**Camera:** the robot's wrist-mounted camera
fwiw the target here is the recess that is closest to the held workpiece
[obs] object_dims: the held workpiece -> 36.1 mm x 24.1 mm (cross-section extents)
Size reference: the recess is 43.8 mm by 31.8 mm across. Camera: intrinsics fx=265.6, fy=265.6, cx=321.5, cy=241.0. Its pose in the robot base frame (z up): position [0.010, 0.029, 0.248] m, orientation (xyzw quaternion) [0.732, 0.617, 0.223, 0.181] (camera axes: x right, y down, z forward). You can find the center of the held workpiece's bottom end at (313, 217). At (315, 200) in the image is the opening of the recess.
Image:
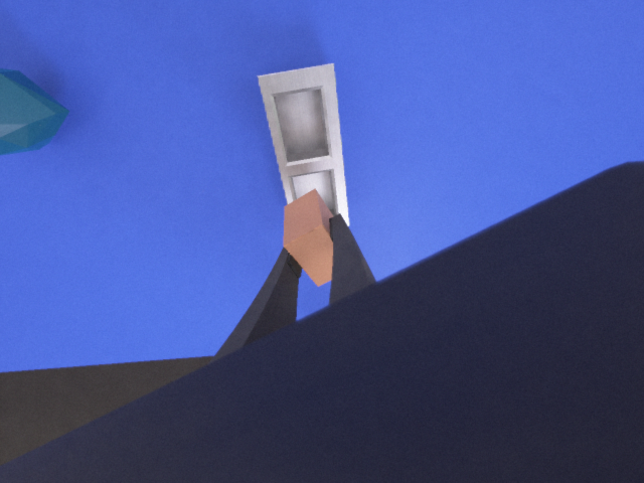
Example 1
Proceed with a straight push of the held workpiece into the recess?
No. Roll the held workpiece 22.2 degrees clockwise, as seen from its rear end. Shift the held workpiece 3.4 mm to the right and 4.1 mm away from the viewer. Then push it straight in.
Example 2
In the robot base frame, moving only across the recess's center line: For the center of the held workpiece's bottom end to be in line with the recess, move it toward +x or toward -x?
+x
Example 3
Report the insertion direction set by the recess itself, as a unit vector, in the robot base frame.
[0.00, 0.00, -1.00]
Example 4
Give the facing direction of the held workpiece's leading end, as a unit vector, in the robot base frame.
[-0.02, 0.00, -1.00]
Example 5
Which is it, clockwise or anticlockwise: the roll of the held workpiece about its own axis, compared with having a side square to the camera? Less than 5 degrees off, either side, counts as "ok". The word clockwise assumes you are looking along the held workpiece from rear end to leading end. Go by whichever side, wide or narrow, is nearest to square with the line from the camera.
Anticlockwise
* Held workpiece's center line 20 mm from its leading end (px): (316, 232)
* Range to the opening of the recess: 21.9 cm
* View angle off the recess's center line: 24.6 degrees
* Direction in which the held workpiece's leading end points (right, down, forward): [-0.10, -0.56, 0.82]
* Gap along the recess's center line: 35.0 mm
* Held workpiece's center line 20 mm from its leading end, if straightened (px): (316, 231)
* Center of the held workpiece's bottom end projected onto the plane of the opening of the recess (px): (310, 197)
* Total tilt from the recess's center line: 1.3 degrees
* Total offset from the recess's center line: 5.3 mm
